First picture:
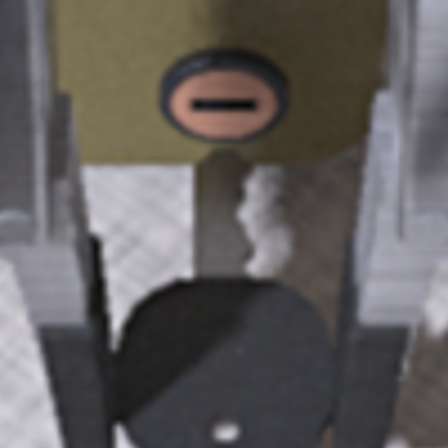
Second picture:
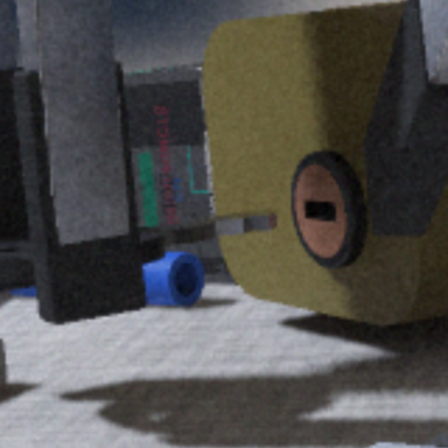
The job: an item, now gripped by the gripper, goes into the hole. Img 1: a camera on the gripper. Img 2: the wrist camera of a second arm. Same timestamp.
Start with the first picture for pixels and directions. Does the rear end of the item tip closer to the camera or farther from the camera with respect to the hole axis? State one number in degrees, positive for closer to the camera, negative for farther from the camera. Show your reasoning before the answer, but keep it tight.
If it were straight, the item would be seen about 53° from end-on
It's seen about 53° from end-on
Its rear end leans 53 - 53 = 0°
Final answer: 0
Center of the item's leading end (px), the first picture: (223, 153)
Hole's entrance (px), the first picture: (223, 104)
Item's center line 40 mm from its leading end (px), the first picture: (223, 410)
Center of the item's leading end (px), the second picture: (272, 218)
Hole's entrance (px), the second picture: (320, 210)
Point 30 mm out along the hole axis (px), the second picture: (145, 239)
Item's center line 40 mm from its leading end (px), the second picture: (29, 258)
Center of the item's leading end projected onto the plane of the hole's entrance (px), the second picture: (320, 210)
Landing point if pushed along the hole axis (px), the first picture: (224, 104)
